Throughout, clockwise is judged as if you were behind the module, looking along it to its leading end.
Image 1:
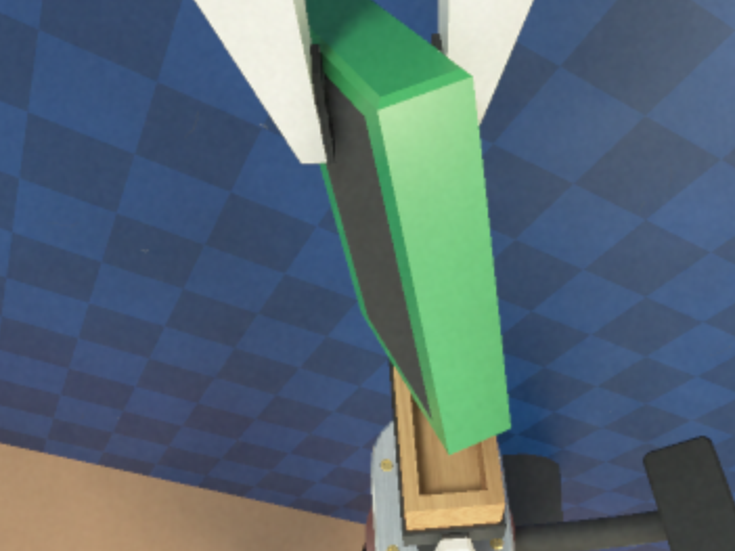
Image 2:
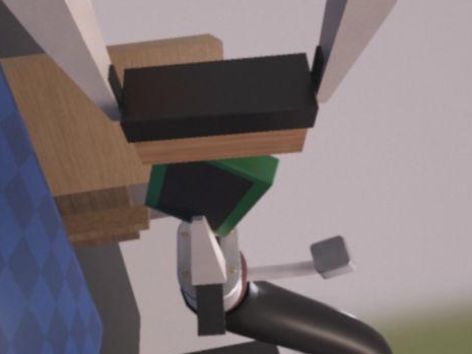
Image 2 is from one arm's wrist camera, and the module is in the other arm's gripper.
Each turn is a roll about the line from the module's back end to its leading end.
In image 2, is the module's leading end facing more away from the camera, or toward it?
toward

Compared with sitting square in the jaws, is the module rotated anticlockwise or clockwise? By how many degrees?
anticlockwise, 19°

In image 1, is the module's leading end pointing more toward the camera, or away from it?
away
